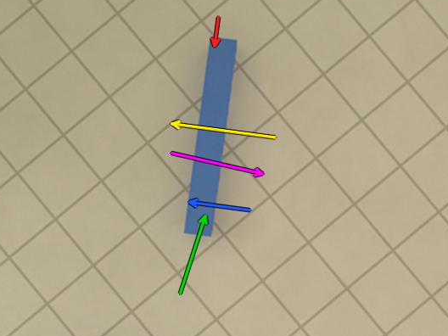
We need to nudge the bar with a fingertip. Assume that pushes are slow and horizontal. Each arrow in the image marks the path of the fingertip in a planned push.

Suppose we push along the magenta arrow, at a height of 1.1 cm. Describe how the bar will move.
It slides, and turns counterclockwise by about 40° (seen from above).
